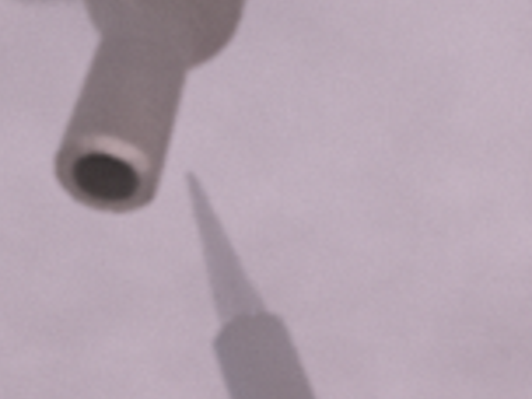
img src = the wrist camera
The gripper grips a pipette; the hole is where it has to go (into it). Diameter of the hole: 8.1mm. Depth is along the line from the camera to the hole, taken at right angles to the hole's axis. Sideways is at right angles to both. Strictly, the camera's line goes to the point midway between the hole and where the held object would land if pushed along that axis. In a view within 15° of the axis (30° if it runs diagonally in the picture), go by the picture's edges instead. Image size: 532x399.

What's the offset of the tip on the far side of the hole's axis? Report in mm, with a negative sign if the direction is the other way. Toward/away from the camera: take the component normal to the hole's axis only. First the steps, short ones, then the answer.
Tip at (190, 174), hole at (105, 177)
Gap along the axis ≈ 0.3 mm
Pushed straight in, it lands at (190, 172)
Its miss has a component of 27.8 px to the near side
Scale that way ≈ 5.92 px/mm
Offset = 27.8 / 5.92 = 4.7 mm
Answer: -4.7

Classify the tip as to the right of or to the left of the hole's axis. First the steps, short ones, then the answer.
Tip at (190, 174), hole at (105, 177)
Gap along the axis ≈ 0.3 mm
Pushed straight in, it lands at (190, 172)
Its miss has a component of 80.6 px right
Scale that way ≈ 8.46 px/mm
Offset = 80.6 / 8.46 = 9.5 mm
Answer: Right

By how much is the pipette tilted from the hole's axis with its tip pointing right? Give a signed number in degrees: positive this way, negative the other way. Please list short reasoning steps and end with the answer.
Tip at (190, 174)
30 mm back along its center line: (259, 361)
If it were straight, that would be at (146, 375)
The difference has a component of 104.2 px right
At about 10.05 px/mm, that's 104.2 / 10.05 = 10.4 mm
Its back end leans asin(10.4 / 30) = 20° that way, so its tip points left
Answer: -20
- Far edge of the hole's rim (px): (100, 200)
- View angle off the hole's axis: 44 deg
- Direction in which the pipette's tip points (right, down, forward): [-0.37, -0.70, 0.62]
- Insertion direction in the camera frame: [0.00, -0.74, 0.67]
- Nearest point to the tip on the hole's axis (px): (105, 179)
